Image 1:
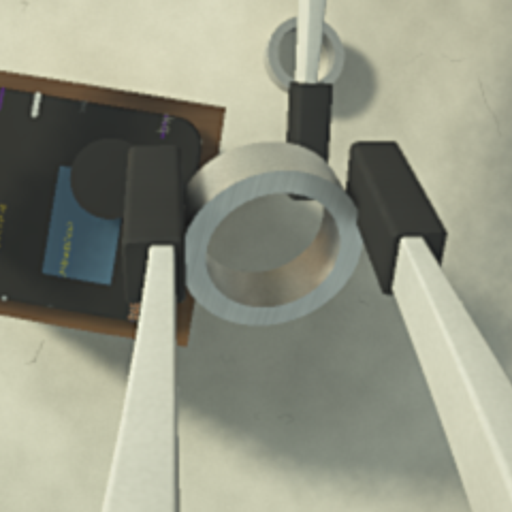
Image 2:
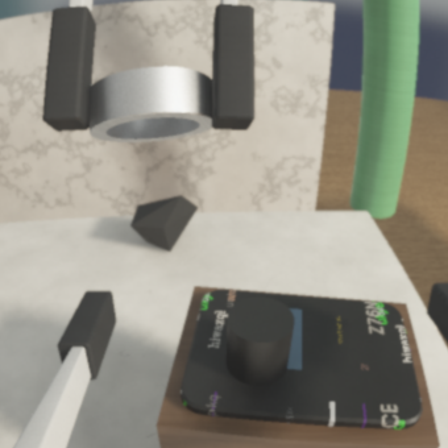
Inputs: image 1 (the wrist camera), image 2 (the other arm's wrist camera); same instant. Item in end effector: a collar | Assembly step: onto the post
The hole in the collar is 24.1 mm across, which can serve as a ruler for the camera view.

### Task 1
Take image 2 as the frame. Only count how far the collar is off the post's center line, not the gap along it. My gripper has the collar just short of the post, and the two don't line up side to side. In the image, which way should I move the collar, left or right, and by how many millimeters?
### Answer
Right, 30 mm

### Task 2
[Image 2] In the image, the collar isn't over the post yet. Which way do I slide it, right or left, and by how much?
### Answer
Right, 30 mm

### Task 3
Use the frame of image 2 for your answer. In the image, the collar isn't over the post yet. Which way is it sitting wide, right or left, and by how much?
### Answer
Left, 30 mm

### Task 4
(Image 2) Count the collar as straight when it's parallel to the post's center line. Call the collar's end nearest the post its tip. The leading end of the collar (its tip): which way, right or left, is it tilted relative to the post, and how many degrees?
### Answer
Right, 4°

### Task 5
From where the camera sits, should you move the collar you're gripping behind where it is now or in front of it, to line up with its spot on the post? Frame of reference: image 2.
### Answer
In front

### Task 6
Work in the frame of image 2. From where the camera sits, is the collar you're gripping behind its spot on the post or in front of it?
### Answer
Behind

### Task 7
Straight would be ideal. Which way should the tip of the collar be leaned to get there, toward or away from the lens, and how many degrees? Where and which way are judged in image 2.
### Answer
Away from the lens, 31°

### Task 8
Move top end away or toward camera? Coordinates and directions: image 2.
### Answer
toward
